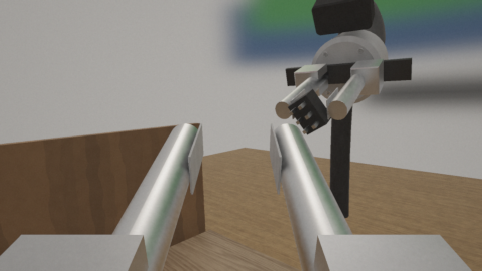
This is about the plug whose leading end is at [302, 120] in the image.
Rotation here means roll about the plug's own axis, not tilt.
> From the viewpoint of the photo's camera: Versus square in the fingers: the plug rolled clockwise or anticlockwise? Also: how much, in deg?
Anticlockwise, 31 deg

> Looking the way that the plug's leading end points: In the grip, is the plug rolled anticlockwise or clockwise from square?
Clockwise
